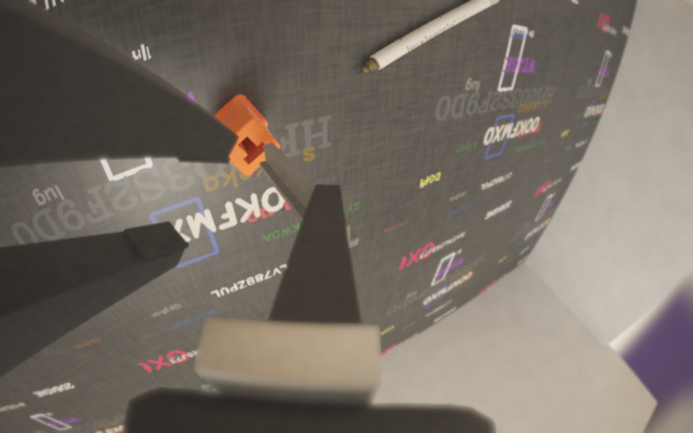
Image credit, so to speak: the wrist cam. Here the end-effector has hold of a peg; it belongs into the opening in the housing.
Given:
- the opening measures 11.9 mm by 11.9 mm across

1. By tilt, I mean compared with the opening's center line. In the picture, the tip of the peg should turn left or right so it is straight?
right

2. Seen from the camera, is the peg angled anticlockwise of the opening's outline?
No

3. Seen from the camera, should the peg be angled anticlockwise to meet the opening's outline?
Yes

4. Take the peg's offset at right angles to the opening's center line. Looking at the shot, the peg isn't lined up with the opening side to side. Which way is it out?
Right

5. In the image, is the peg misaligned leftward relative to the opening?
No

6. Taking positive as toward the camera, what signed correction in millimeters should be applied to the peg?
+2 mm

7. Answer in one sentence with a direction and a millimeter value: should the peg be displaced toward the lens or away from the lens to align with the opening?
It should be displaced 2 mm toward the lens.
